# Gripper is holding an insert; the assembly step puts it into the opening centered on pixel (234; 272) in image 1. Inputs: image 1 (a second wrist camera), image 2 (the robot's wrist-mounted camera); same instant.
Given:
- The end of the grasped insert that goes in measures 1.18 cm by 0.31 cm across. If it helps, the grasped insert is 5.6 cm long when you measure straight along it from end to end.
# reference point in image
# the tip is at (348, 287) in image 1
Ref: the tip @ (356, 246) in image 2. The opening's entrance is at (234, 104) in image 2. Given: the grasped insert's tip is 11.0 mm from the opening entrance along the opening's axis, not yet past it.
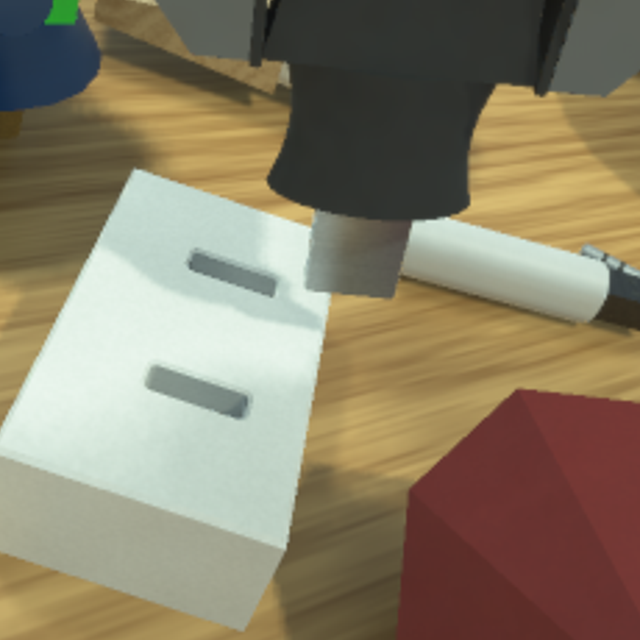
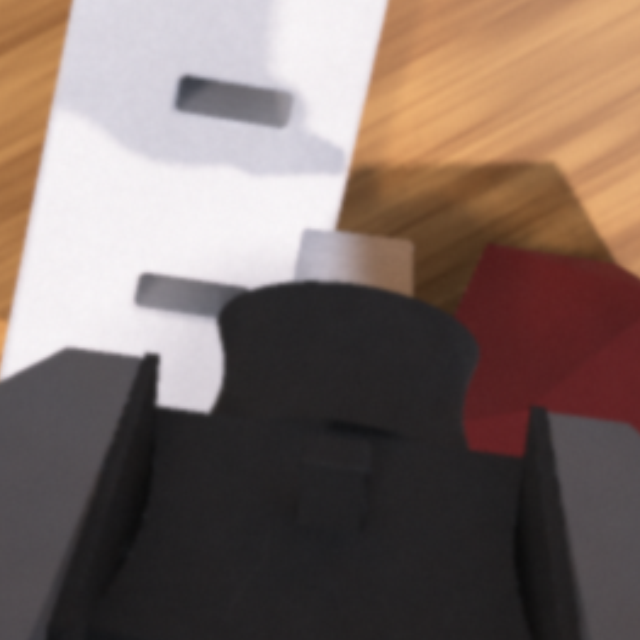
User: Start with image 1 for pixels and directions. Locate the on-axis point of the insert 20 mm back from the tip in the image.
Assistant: (373, 163)
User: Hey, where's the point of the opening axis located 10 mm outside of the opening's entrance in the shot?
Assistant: (253, 219)
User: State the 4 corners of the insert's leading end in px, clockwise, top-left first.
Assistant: (305, 275), (391, 284), (392, 299), (305, 290)
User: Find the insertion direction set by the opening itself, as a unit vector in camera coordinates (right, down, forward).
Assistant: [-0.27, 0.76, 0.60]
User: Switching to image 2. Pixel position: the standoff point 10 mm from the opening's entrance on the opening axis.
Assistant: (238, 142)
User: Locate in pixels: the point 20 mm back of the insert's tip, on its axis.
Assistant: (344, 365)
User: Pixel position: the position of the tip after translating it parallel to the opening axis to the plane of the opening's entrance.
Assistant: (342, 196)
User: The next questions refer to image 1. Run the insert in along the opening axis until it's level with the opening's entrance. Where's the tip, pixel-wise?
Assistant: (322, 345)
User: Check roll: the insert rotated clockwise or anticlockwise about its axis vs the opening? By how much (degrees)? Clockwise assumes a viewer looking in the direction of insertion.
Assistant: 7 deg anticlockwise
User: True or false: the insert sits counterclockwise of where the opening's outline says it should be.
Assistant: True.
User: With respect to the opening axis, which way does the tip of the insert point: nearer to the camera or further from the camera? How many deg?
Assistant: 4 deg further
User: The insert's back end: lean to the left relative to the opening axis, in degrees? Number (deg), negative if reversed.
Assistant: 10
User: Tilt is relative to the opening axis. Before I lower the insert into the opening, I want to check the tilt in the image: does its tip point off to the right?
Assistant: Yes
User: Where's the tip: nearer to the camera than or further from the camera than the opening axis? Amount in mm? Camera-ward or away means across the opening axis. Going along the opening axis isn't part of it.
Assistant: 7 mm nearer
